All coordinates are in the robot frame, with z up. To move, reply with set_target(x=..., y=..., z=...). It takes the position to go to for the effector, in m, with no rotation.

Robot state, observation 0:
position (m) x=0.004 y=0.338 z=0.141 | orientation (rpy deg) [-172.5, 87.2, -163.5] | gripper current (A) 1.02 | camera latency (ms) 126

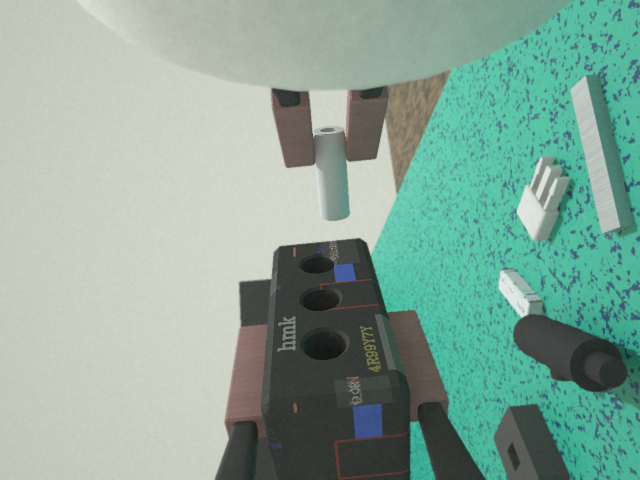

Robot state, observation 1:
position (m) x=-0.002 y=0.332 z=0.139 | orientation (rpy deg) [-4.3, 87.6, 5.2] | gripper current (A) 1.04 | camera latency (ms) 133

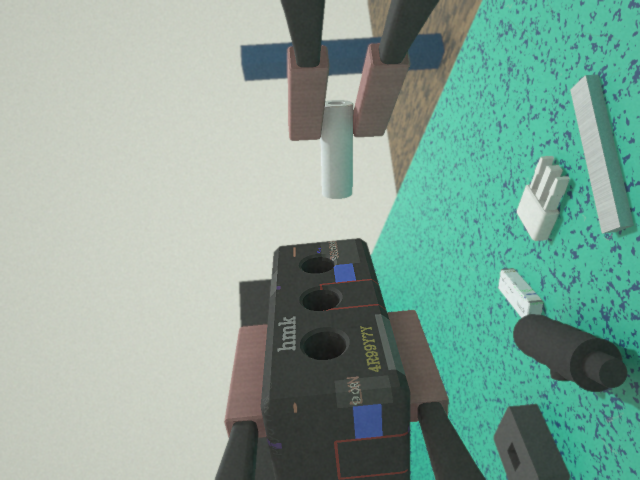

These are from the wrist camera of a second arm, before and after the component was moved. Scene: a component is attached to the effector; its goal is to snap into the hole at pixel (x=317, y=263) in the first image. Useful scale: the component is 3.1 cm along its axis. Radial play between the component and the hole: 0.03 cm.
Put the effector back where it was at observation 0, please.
set_target(x=0.004, y=0.338, z=0.141)
